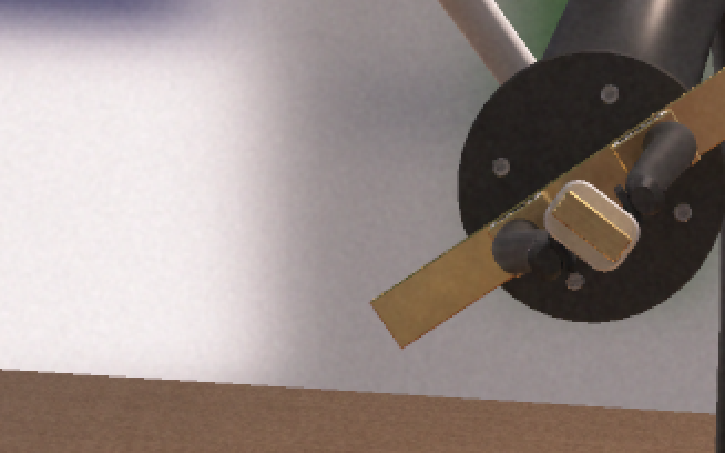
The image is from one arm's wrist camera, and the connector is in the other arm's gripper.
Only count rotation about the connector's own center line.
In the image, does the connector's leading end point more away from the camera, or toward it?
toward
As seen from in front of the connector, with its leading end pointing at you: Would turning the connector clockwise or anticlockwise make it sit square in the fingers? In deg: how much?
20° clockwise
